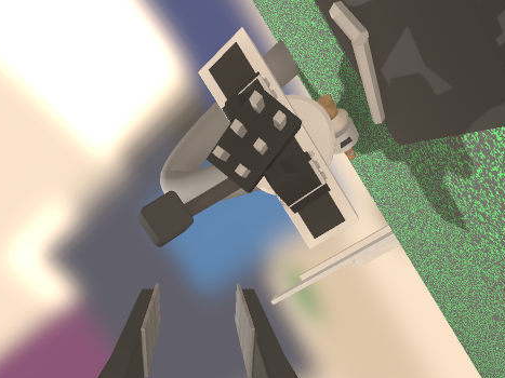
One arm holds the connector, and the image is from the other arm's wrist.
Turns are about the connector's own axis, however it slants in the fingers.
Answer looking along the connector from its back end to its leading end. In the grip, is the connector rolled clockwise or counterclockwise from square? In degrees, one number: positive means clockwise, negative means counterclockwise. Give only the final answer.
+17.2

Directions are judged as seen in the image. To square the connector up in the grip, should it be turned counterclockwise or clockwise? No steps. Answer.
Clockwise

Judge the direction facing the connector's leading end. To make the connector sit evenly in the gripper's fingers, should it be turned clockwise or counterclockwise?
Clockwise
